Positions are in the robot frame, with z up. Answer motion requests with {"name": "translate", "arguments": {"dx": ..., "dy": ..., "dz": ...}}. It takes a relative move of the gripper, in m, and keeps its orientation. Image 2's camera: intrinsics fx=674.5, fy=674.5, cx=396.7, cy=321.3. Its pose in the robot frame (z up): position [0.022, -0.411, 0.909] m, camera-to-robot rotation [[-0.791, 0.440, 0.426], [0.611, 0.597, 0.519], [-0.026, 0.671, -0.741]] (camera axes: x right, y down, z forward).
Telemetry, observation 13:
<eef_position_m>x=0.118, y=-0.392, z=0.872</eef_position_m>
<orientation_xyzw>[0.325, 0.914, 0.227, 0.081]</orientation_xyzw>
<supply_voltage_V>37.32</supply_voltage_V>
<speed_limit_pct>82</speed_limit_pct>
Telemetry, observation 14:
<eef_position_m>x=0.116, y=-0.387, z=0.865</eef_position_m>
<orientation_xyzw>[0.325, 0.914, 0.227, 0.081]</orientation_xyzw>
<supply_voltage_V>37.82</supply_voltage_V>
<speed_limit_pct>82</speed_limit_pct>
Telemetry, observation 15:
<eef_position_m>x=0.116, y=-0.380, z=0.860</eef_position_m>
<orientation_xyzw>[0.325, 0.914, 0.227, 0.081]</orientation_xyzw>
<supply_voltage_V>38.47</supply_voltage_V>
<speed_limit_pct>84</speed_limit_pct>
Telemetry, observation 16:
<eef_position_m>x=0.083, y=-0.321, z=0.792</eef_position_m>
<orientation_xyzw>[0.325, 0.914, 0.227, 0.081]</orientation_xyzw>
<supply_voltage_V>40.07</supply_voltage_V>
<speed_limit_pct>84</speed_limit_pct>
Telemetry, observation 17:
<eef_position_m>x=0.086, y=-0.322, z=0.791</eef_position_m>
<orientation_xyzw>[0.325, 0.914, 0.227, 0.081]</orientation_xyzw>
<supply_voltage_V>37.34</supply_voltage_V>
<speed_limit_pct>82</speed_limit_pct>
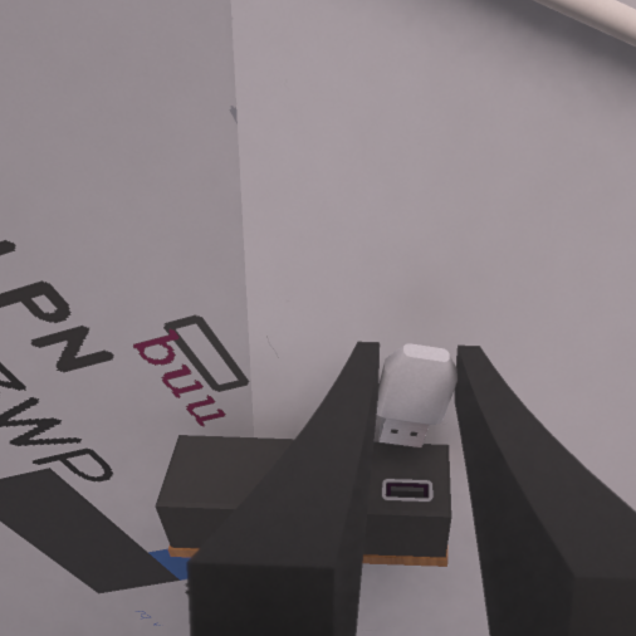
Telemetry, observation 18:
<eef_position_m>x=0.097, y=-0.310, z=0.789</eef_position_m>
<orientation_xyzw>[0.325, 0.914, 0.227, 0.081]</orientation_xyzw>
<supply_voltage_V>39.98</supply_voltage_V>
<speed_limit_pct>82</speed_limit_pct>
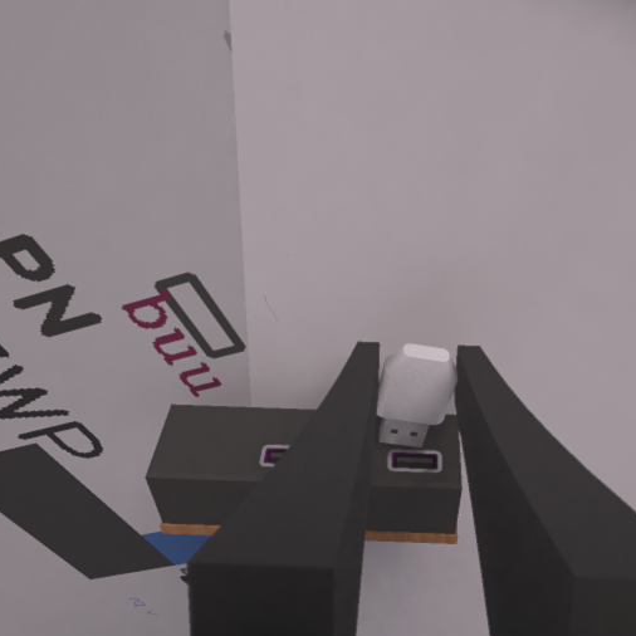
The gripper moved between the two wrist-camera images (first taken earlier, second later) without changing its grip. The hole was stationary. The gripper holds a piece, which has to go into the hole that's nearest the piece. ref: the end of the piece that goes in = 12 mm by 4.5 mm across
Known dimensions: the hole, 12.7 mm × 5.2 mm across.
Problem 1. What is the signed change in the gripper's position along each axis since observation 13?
x=-0.021, y=0.082, z=-0.083
